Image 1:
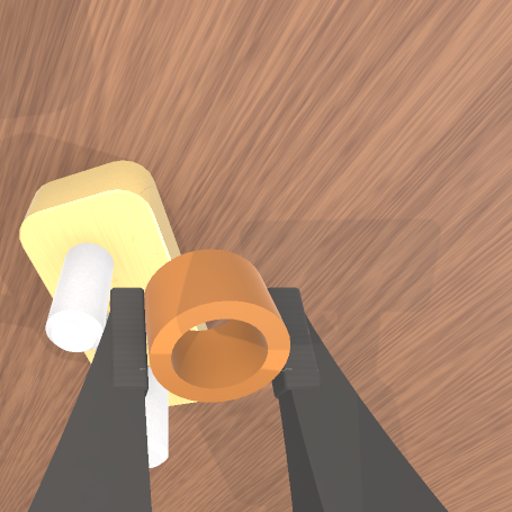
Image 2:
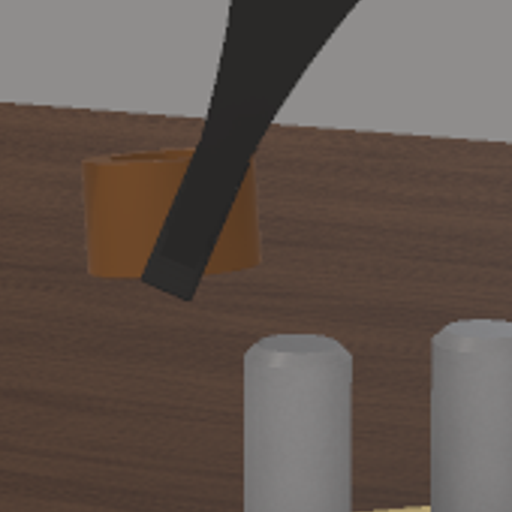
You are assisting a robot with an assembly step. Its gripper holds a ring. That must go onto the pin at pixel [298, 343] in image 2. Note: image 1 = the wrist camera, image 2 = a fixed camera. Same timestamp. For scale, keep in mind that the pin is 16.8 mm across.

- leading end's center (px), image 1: [202, 299]
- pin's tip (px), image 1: [73, 336]
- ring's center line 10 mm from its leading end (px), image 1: [210, 327]
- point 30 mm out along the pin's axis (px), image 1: [53, 431]
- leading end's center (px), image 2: [174, 268]
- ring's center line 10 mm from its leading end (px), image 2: [171, 208]
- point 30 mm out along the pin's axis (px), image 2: [298, 154]
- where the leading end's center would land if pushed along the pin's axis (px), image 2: [174, 294]
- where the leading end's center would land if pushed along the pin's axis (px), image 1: [201, 287]
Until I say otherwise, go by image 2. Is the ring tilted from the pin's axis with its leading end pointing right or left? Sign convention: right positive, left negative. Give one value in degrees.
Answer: 4
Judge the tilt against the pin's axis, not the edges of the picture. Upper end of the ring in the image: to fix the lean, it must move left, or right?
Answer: right
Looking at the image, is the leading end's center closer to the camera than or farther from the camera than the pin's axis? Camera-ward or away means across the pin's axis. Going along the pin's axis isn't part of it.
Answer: farther
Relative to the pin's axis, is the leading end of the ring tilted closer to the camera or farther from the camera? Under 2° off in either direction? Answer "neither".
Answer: closer
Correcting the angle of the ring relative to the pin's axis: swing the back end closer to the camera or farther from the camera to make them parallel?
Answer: closer
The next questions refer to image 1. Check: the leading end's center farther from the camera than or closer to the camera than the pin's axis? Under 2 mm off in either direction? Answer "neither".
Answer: closer
